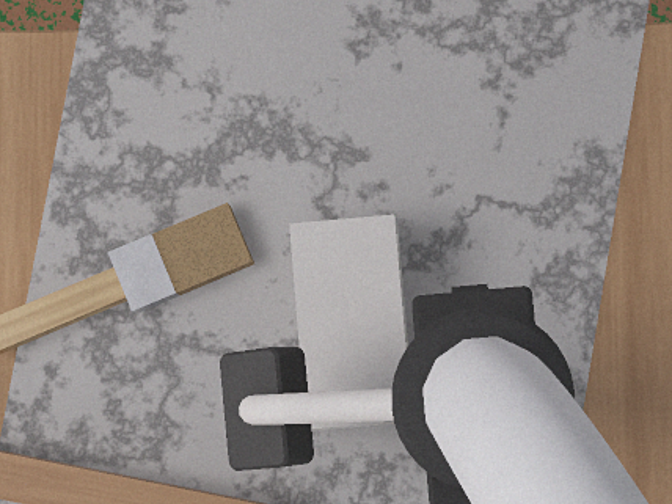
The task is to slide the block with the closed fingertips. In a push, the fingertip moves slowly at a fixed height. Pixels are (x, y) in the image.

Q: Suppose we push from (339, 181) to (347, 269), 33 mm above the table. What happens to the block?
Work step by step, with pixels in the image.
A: In the image, it goes mostly down.
The center of mass is at (353, 324).
The push's line passes through the center of mass.
Pushing down, through the center of mass, slides it with almost no turn.
Answer: It slides along with almost no turn.
